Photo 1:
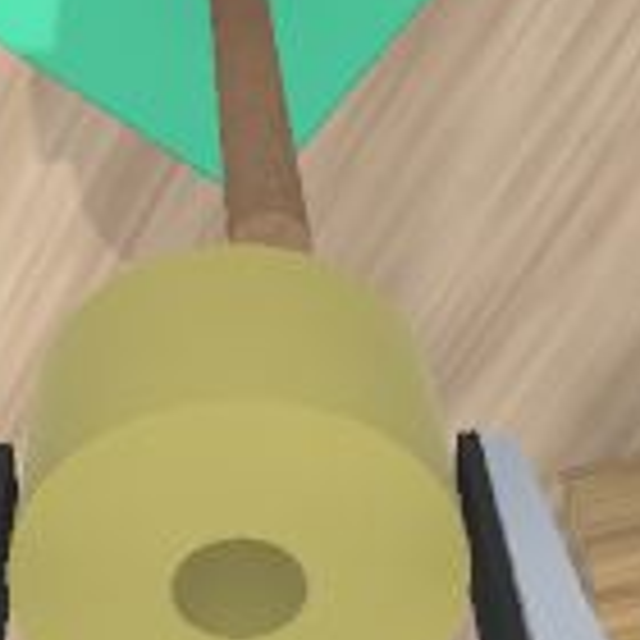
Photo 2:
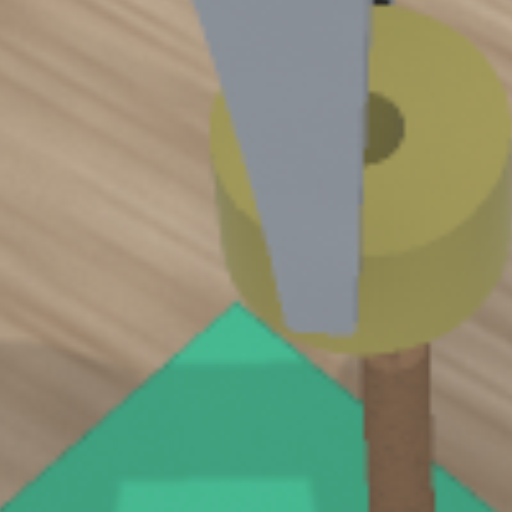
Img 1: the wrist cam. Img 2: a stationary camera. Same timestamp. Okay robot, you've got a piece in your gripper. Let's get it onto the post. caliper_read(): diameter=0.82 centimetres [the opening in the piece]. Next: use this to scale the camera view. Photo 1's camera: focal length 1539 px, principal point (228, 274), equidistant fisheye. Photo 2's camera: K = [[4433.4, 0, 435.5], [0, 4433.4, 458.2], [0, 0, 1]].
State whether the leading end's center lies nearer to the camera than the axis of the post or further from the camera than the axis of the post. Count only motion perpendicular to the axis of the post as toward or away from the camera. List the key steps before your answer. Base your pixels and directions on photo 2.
Photo 2: leading end at (366, 230), post at (393, 335)
Photo 1: leading end at (234, 417), post at (271, 257)
Let g be the gap along the axis, d the offset away from photo 2's camera, and s the offset to the right in photo 2
s ≈ -2.1 mm
In photo 2 it looks 10.0 mm out along the axis: 0.53 g + 0.85 d = 10.0
In photo 1 it looks -3.9 mm across the axis (right is positive): 1.0 d + 0.04 s = -3.9
Solving: g = 25.0 mm, d = -3.8 mm
Answer: Nearer
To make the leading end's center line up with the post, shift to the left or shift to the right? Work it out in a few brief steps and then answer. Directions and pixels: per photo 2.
Leading end at (366, 230), post at (393, 335)
Gap along the axis ≈ 25.0 mm
Pushed straight on, it lands at (373, 368)
Its miss has a component of 21.3 px to the left
Scale that way ≈ 10.02 px/mm
Offset = 21.3 / 10.02 = 2.1 mm
Answer: Right
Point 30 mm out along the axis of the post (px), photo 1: (299, 478)
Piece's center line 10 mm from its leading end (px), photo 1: (237, 509)
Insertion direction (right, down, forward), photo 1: [-0.04, -0.50, 0.87]
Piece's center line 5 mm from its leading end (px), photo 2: (364, 202)
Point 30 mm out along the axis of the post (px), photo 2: (385, 166)
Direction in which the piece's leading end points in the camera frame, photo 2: [0.02, 0.48, 0.88]
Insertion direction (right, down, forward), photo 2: [0.02, 0.50, 0.86]
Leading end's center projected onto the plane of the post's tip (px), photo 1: (222, 242)
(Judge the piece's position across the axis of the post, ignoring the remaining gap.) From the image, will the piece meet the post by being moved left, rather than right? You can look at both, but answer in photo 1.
No
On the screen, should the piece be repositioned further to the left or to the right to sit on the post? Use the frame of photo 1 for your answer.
It should be repositioned further to the right.
